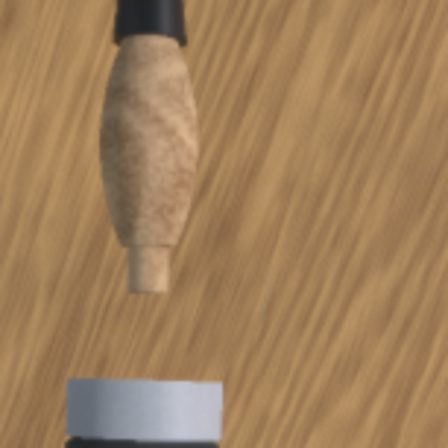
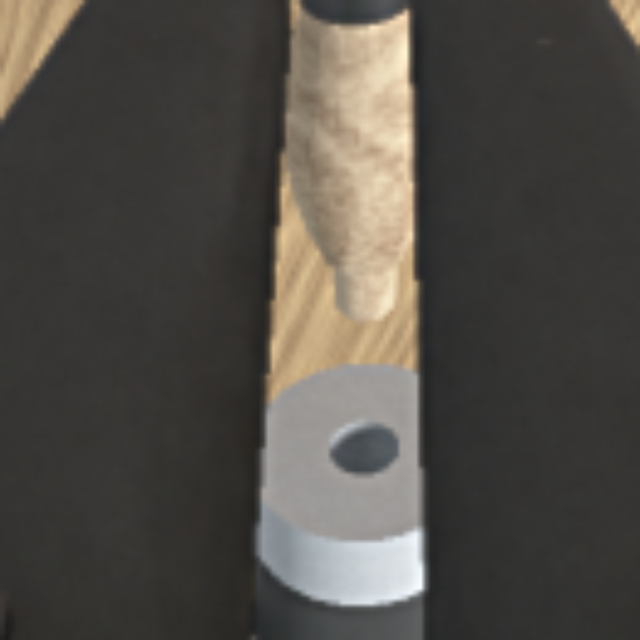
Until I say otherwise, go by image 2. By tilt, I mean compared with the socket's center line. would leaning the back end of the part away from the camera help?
yes

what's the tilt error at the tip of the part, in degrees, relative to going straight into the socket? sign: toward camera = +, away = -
-2°

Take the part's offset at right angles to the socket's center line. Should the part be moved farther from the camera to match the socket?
No

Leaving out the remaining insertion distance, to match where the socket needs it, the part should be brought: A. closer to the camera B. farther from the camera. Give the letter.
A
